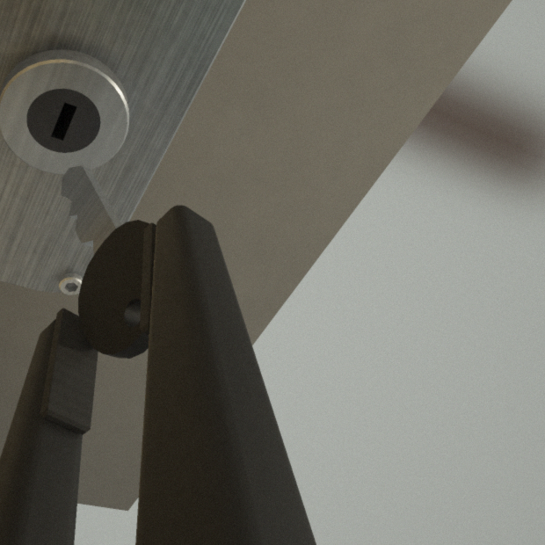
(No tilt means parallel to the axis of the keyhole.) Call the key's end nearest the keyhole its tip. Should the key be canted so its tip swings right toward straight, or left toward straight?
Right

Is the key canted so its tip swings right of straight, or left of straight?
Left

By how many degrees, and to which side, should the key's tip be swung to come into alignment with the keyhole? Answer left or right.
16 degrees, right

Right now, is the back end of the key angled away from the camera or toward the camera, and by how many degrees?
Toward the camera, 2 degrees

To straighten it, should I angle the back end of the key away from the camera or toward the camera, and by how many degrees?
Away from the camera, 2 degrees

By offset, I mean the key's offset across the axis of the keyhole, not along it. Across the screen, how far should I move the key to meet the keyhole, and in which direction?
1.4 mm to the left

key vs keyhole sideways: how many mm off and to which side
1.4 mm, right

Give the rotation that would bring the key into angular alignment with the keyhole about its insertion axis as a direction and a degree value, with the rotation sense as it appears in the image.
anticlockwise 15 deg

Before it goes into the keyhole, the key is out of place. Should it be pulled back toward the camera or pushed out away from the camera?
Pulled back
